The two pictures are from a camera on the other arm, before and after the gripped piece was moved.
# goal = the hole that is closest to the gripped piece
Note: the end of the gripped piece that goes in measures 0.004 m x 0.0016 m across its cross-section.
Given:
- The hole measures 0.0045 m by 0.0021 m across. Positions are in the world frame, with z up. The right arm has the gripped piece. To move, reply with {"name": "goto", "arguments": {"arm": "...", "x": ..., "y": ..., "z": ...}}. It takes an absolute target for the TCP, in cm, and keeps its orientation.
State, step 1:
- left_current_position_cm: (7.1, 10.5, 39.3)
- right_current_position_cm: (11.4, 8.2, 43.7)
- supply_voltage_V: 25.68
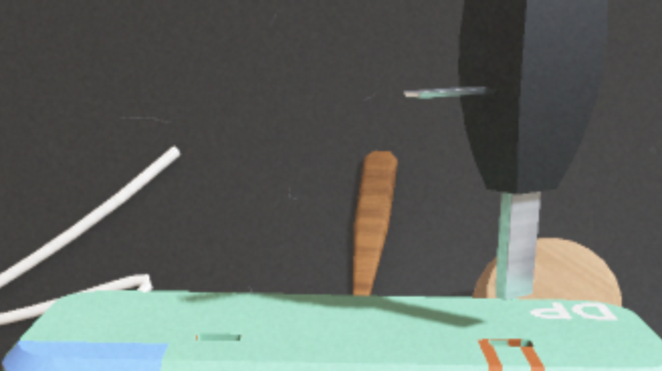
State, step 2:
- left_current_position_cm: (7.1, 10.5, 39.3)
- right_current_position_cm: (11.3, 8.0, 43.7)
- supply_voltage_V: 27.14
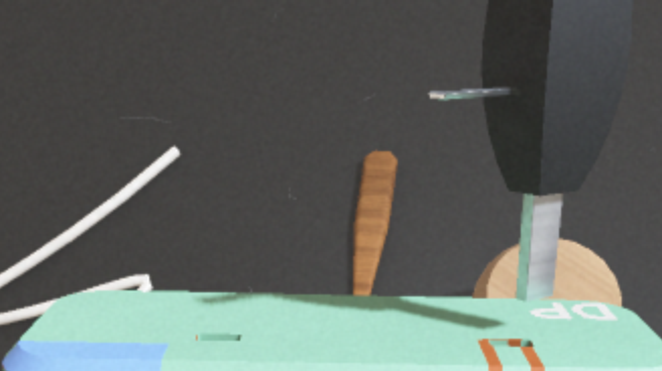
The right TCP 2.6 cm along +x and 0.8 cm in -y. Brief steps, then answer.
Now at (11.3, 8.0, 43.7)
Move by (2.6, -0.8, 0.0)
x: 11.3 + 2.6 = 13.9
y: 8.0 - 0.8 = 7.2
z: 43.7 + 0.0 = 43.7
=> {"name": "goto", "arguments": {"arm": "right", "x": 13.9, "y": 7.2, "z": 43.7}}
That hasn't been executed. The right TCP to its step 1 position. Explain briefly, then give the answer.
Now at (11.3, 8.0, 43.7)
Move by (0.1, 0.2, 0.0)
x: 11.3 + 0.1 = 11.4
y: 8.0 + 0.2 = 8.2
z: 43.7 + 0.0 = 43.7
=> {"name": "goto", "arguments": {"arm": "right", "x": 11.4, "y": 8.2, "z": 43.7}}
